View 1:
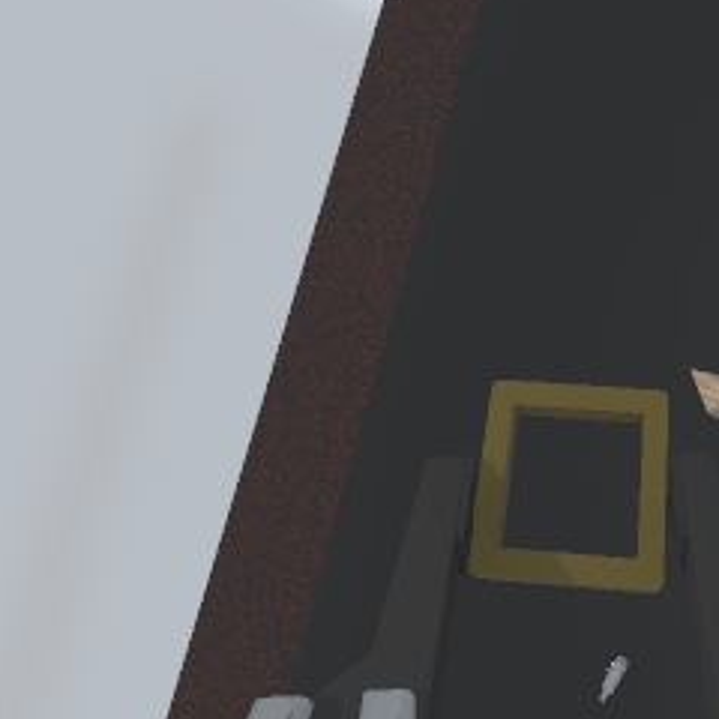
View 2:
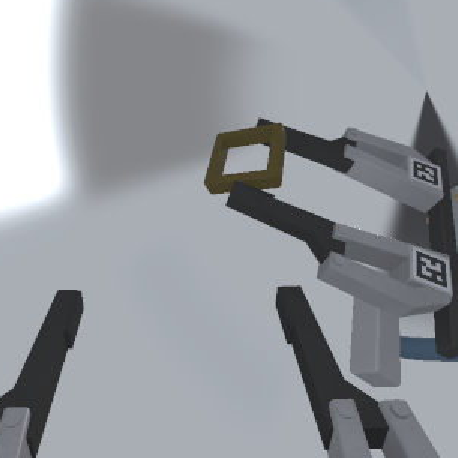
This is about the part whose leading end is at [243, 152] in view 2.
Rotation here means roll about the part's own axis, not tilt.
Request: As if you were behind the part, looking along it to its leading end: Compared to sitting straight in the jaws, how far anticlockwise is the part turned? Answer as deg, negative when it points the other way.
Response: -6.0
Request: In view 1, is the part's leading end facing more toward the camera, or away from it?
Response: away
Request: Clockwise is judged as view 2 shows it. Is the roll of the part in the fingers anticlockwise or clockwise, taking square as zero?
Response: anticlockwise
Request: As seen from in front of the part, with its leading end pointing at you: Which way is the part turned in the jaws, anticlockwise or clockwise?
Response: anticlockwise
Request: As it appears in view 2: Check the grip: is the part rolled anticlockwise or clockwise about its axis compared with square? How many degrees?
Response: anticlockwise, 6.0°
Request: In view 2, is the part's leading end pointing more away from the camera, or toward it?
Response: toward
